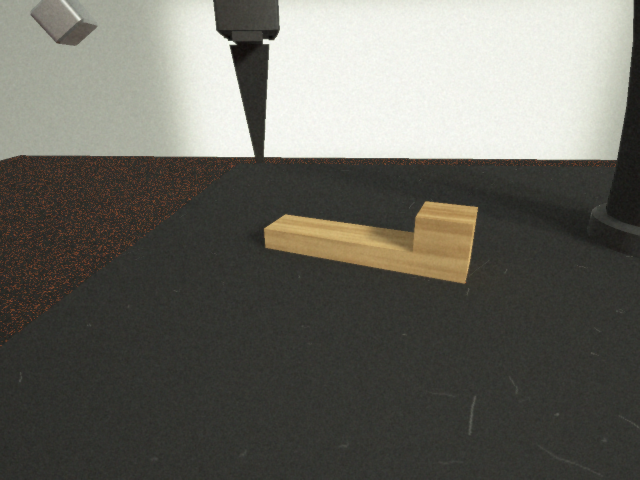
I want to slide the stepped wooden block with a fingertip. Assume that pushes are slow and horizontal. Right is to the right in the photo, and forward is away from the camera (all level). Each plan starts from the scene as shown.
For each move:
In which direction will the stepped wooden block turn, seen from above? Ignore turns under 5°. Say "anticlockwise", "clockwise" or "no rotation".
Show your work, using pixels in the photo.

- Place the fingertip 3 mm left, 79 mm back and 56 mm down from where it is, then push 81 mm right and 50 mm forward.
Center of mass: (383, 240)
Path: (245, 265) to (355, 235)
Looking along the push, its line passes 35 mm left of the center of mass.
Pushing on the left turns it clockwise.
Answer: clockwise

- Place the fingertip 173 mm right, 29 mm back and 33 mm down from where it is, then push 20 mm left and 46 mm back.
Center of mass: (383, 240)
Path: (475, 207) to (469, 229)
Looking along the push, its line passes 58 mm left of the center of mass.
Pushing on the left turns it clockwise.
Answer: clockwise

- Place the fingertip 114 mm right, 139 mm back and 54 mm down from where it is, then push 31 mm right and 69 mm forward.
Center of mass: (383, 240)
Path: (433, 305) to (450, 252)
Looking along the push, its line passes 48 mm right of the center of mass.
Pushing on the right turns it counterclockwise.
Answer: anticlockwise

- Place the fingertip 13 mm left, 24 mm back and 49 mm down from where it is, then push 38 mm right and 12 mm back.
Center of mass: (383, 240)
Path: (244, 227) to (290, 232)
The line of the push goes through the center of mass.
That leaves almost no lever to turn it.
Answer: no rotation

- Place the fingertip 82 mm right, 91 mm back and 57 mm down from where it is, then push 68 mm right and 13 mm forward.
Center of mass: (383, 240)
Path: (367, 272) to (462, 261)
Looking along the push, its line passes 29 mm right of the center of mass.
Pushing on the right turns it counterclockwise.
Answer: anticlockwise
